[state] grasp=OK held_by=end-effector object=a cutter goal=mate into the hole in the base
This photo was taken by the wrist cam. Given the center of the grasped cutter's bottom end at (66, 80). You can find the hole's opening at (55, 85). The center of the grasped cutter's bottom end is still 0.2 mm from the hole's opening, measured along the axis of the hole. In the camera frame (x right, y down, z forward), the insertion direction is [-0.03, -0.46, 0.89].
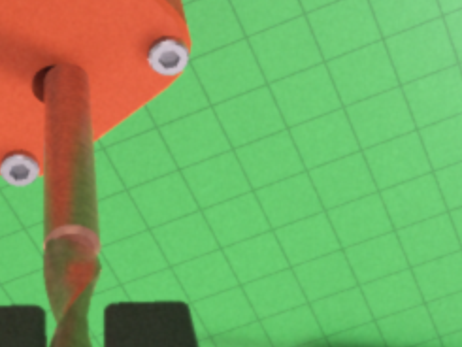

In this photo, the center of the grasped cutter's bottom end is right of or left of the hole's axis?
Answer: right
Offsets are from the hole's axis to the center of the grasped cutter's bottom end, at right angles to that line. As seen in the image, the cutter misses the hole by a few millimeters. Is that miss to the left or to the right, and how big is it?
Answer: To the right, 1.8 mm
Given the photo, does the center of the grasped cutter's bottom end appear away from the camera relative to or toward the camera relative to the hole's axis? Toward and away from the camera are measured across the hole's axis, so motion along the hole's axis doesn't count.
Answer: toward
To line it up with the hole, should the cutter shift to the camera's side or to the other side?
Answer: the other side
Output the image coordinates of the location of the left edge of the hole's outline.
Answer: (31, 86)
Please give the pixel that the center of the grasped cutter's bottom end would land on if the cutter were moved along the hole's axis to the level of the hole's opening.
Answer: (66, 79)
